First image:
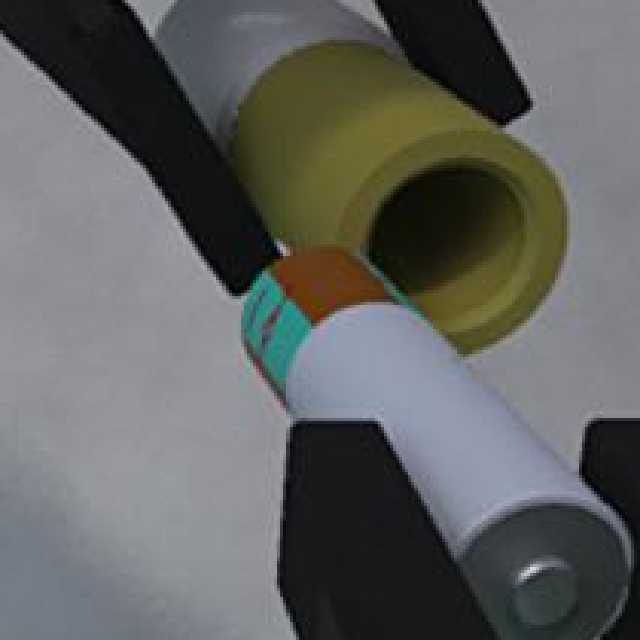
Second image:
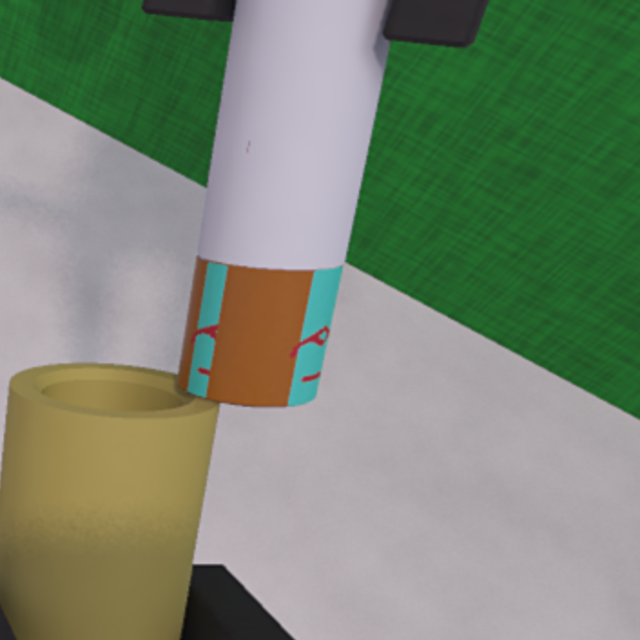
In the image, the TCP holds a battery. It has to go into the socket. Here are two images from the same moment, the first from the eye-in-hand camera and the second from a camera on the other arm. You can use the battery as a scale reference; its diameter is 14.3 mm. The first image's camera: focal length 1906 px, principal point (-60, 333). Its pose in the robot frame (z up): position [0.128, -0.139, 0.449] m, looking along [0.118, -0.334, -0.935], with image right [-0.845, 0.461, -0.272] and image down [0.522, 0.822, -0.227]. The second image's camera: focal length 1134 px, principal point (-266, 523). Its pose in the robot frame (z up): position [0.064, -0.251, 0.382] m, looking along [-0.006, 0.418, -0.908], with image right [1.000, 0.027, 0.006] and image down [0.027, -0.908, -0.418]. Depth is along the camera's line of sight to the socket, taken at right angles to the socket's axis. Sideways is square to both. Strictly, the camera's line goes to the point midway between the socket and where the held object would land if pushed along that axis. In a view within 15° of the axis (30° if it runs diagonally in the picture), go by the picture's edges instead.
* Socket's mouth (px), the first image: (451, 247)
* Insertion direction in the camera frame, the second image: [0.00, 0.92, 0.39]
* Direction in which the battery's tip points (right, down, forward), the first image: [-0.13, -0.38, 0.92]
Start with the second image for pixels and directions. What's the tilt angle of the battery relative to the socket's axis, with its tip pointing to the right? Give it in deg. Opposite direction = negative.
0
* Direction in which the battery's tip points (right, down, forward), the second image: [0.00, 0.92, 0.38]
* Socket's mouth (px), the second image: (112, 388)
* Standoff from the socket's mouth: 0.000 m
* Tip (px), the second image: (244, 391)
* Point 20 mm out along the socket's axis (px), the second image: (137, 205)
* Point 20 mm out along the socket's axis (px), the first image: (542, 328)
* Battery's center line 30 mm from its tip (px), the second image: (297, 103)
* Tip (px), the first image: (314, 316)
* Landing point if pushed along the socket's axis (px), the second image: (244, 392)
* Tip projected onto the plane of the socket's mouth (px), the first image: (313, 315)
